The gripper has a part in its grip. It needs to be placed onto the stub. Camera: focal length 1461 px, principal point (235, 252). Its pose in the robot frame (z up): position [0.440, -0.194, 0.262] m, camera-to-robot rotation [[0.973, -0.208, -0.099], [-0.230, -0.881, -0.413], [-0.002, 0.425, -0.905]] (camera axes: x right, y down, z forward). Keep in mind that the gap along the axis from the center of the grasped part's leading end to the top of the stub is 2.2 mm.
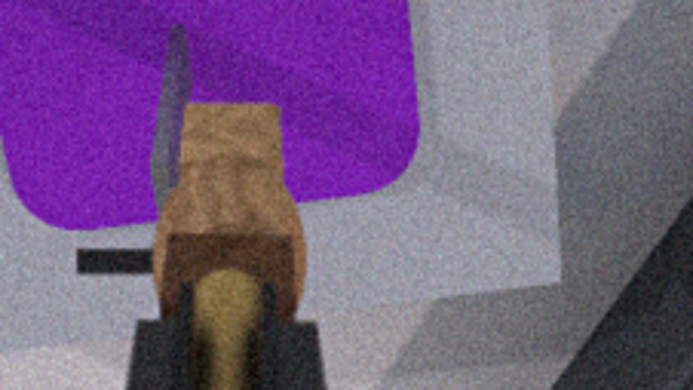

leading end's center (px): (231, 172)
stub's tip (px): (164, 199)
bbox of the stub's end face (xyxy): [149, 164, 178, 233]
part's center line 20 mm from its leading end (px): (230, 246)
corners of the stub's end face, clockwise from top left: (149, 166), (167, 164), (178, 231), (161, 233)
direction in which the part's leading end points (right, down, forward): [0.01, -0.46, 0.89]
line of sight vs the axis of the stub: 23.2°
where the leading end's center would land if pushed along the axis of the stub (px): (231, 165)

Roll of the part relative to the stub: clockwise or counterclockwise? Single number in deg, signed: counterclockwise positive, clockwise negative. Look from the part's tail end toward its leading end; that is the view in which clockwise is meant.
-9.0

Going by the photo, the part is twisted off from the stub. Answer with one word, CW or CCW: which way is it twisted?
CW

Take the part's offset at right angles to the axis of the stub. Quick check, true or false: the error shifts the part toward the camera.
True

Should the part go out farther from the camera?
Yes

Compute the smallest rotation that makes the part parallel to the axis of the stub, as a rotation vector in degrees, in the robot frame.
[-2, 1, 0]

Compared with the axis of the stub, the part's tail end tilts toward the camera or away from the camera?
away

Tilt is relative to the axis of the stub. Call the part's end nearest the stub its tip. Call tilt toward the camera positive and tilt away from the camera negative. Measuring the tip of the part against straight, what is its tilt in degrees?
+2.4°

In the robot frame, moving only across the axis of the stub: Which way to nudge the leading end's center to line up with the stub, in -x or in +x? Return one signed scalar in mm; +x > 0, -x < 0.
-9

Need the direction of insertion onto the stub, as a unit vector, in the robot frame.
[0.00, 0.00, -1.00]

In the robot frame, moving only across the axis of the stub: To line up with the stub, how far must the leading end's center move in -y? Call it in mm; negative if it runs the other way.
+3
